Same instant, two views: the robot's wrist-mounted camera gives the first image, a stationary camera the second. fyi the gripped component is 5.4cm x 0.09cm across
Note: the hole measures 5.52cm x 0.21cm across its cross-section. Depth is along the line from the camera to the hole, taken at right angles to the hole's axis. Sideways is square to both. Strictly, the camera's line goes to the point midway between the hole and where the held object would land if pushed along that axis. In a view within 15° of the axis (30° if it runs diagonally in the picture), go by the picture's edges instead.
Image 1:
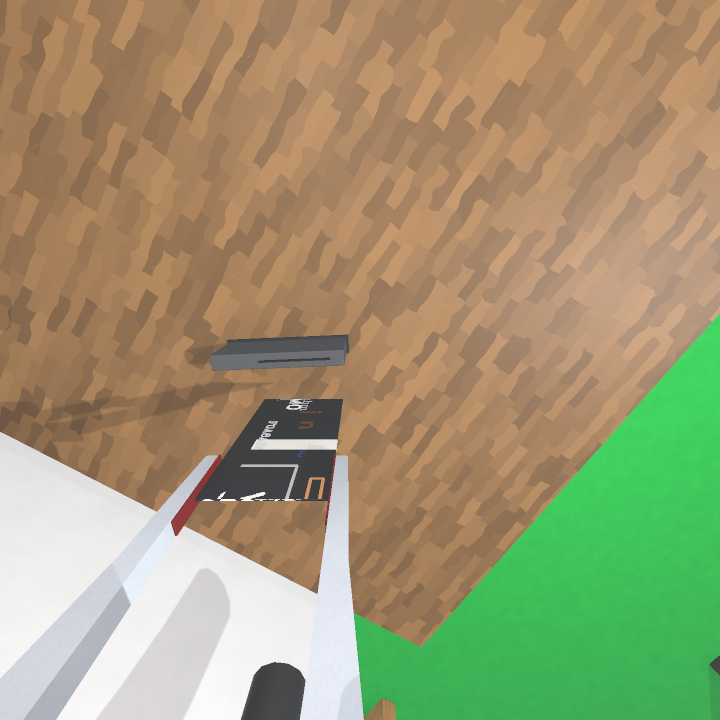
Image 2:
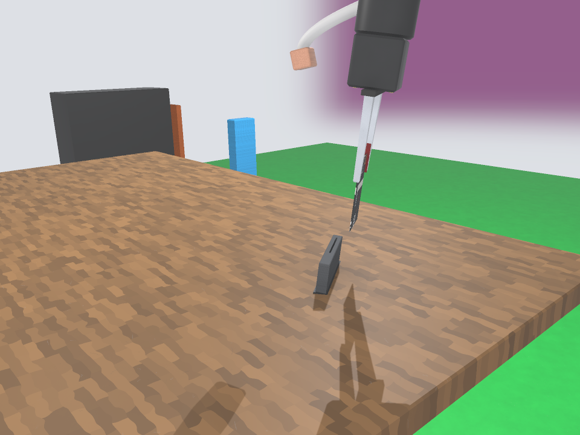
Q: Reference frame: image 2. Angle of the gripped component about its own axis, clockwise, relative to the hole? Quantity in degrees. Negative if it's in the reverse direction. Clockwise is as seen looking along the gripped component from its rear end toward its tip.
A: 2.5
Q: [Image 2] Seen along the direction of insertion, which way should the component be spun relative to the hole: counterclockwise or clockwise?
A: It should be spun counterclockwise.
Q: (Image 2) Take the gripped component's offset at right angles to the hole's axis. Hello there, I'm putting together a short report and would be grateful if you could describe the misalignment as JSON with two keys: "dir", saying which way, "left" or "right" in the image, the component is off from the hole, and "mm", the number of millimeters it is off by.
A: {"dir": "right", "mm": 21}
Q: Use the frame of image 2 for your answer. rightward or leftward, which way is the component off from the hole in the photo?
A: rightward
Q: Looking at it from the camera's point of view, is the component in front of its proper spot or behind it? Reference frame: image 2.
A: behind
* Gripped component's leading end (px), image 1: [303, 399]
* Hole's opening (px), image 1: [293, 360]
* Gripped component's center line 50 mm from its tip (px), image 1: [285, 444]
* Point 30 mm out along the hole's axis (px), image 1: [283, 375]
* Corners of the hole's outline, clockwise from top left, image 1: [257, 360], [329, 357], [329, 360], [258, 363]
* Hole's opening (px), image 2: [333, 244]
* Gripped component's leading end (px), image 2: [353, 225]
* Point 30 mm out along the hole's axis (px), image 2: [336, 222]
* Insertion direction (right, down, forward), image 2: [-0.10, 0.94, 0.32]
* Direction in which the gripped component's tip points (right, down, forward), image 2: [-0.10, 0.94, 0.32]
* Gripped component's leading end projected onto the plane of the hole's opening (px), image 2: [350, 244]
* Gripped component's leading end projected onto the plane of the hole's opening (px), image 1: [310, 383]
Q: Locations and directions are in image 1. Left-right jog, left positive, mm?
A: 20 mm
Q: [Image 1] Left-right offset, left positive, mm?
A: -20 mm
